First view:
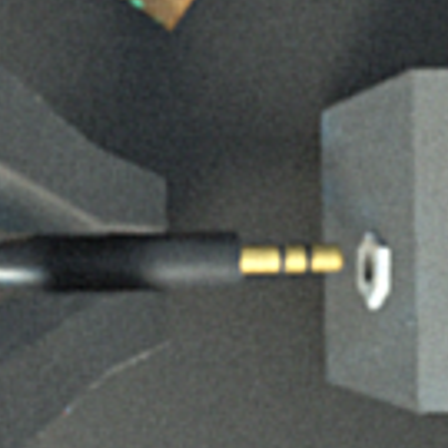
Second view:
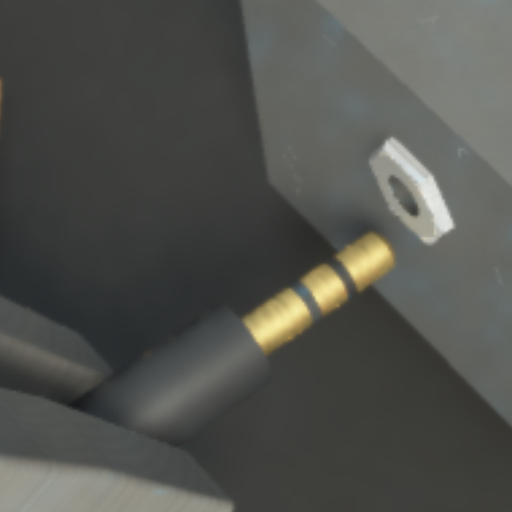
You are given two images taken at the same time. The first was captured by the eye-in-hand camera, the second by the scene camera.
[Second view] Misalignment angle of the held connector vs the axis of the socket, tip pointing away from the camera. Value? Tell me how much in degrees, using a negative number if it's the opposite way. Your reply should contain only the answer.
-1

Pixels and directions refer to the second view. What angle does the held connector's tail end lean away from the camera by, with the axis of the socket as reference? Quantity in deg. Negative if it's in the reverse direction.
1

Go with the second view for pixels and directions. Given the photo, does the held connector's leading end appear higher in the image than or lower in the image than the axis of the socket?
Lower

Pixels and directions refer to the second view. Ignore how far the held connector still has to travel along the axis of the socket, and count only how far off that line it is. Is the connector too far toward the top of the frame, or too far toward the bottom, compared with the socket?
Too far toward the bottom

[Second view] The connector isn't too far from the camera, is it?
Yes, it is.
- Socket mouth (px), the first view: (368, 268)
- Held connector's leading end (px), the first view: (340, 257)
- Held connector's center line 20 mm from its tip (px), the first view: (190, 260)
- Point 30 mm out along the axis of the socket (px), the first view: (128, 274)
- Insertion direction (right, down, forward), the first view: [0.97, -0.03, 0.22]
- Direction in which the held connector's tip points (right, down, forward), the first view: [0.98, -0.03, 0.21]
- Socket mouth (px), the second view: (404, 196)
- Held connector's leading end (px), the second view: (386, 246)
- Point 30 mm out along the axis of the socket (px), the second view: (82, 409)
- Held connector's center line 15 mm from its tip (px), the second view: (233, 350)
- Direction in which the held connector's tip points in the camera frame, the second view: [0.74, -0.51, 0.44]
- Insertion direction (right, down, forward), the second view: [0.74, -0.50, 0.45]
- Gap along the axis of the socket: 1 mm
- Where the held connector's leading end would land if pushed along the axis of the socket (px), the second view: (397, 238)
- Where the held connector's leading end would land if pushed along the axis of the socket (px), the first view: (349, 256)

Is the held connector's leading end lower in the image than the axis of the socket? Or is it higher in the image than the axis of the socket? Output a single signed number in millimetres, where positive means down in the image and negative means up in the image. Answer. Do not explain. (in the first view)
-2

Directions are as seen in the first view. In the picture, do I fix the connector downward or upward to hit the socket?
Fix it downward in the picture.

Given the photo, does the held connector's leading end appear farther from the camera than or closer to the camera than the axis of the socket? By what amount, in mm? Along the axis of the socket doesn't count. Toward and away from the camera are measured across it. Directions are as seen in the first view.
7 mm farther

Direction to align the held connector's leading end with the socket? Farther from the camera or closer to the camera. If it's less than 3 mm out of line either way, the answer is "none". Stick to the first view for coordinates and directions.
Closer
